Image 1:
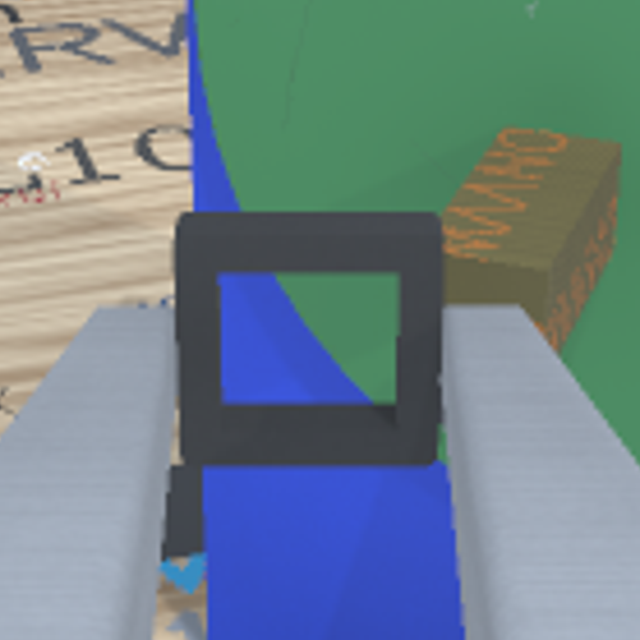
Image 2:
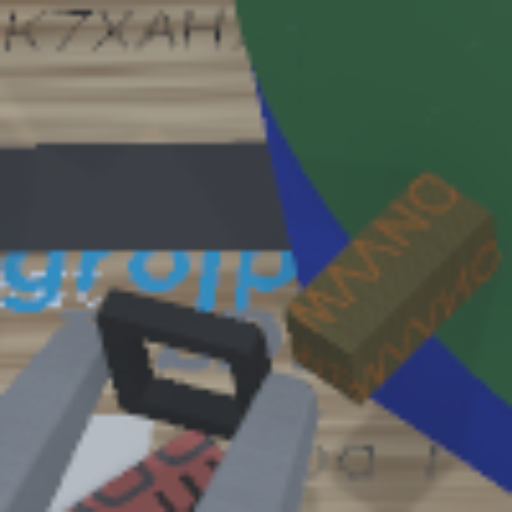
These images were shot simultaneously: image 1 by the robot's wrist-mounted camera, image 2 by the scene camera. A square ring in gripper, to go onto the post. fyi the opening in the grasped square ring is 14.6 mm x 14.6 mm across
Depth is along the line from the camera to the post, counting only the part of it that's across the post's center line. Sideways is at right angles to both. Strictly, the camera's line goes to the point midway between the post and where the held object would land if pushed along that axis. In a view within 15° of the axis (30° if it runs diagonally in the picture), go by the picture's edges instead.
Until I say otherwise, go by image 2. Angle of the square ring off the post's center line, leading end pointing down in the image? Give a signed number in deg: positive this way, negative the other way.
-17.0
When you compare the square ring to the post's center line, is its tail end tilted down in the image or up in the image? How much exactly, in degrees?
17.0° down
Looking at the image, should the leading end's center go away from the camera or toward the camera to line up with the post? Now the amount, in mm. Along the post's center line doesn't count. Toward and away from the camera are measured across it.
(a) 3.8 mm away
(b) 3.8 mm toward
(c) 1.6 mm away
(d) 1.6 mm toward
b
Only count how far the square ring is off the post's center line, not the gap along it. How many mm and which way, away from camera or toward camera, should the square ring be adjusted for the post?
3.8 mm toward the camera.
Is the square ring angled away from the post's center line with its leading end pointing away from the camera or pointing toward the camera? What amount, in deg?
11.8° away
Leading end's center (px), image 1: [309, 327]
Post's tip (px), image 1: [479, 319]
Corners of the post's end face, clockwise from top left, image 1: [416, 248], [548, 270], [541, 389], [413, 365]
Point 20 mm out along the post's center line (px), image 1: [406, 437]
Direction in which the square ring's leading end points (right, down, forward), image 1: [0.00, -0.46, 0.89]
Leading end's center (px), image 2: [197, 354]
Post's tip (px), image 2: [321, 358]
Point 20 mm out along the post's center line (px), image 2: [214, 464]
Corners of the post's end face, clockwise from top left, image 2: [282, 309], [349, 354], [360, 406], [294, 361]
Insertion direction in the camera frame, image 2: [0.67, -0.61, 0.43]
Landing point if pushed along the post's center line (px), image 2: [252, 301]
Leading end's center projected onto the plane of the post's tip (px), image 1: [350, 272]
